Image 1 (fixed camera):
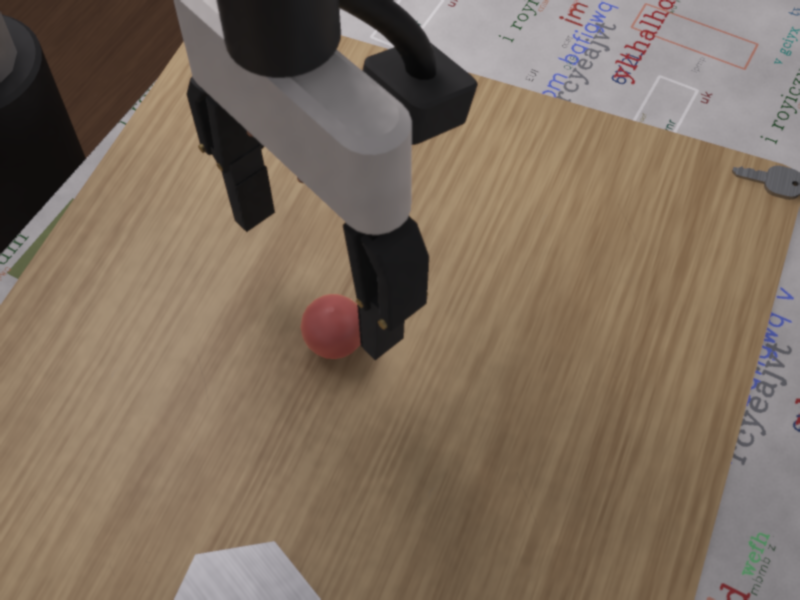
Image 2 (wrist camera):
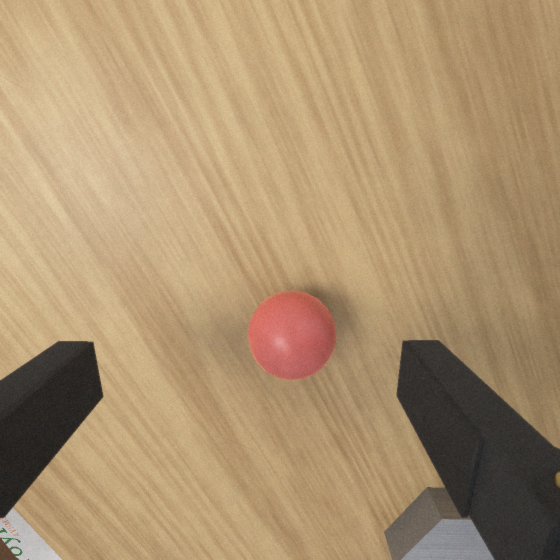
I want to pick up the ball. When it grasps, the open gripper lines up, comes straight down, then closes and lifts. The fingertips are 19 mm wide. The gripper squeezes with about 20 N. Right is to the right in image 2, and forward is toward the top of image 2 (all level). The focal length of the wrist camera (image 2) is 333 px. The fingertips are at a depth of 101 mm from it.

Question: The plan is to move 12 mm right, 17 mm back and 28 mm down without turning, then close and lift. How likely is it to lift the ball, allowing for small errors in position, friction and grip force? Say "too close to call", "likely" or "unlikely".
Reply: too close to call

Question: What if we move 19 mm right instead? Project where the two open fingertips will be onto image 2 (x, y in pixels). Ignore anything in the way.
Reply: [161, 369] and [461, 368]

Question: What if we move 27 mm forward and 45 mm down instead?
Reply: [146, 250] and [368, 249]

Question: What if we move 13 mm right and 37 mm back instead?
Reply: [154, 466] and [425, 466]

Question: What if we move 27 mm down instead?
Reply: [135, 331] and [375, 330]

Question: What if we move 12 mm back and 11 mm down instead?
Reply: [121, 382] and [384, 381]
